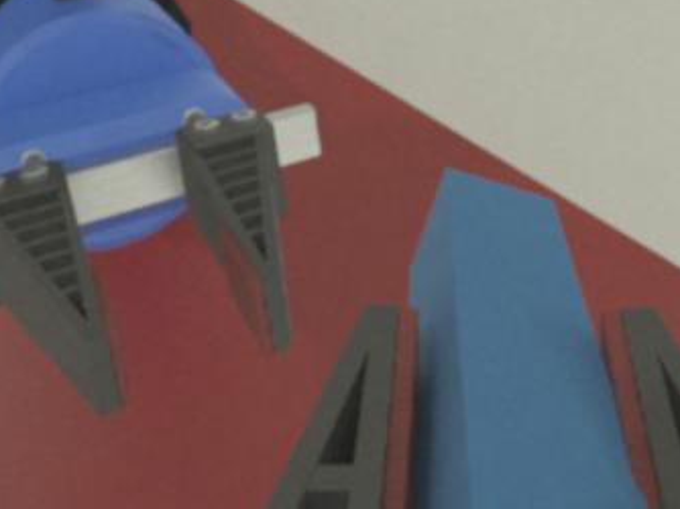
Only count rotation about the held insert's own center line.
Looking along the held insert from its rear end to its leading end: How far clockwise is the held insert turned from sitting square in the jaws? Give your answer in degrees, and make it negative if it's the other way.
18

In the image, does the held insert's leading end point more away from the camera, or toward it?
away
